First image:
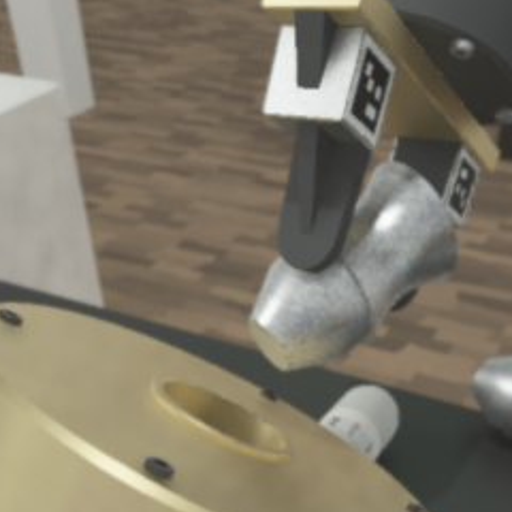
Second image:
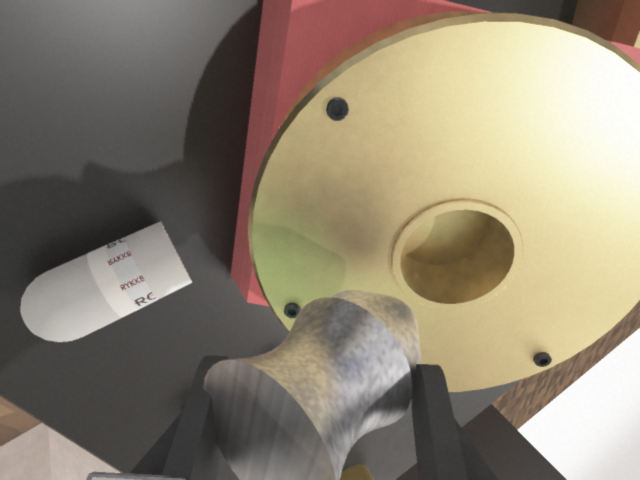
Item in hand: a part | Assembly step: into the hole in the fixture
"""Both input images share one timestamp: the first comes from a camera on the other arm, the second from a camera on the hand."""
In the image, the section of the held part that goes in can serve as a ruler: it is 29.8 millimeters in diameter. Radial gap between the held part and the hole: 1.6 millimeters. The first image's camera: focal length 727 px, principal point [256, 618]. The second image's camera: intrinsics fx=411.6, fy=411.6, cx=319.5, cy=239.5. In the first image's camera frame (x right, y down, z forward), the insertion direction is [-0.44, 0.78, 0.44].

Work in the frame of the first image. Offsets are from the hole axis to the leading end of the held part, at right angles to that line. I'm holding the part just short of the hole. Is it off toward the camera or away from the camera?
It's off away from the camera.
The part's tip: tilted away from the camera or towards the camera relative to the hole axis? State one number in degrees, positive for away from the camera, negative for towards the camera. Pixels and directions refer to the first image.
-25.5
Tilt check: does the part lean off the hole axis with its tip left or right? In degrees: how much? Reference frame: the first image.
24.1 degrees left
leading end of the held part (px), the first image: [268, 345]
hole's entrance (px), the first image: [225, 414]
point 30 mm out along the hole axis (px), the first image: [281, 295]
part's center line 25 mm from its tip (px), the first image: [339, 285]
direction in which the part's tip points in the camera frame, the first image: [-0.76, 0.65, -0.05]
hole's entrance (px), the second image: [456, 259]
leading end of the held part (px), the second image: [391, 321]
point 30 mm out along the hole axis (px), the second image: [486, 328]
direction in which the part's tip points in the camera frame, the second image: [0.60, -0.29, 0.75]
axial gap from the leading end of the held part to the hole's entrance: 16.3 mm
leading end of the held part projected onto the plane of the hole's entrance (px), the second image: [386, 286]
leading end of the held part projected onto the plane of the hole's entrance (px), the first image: [241, 401]
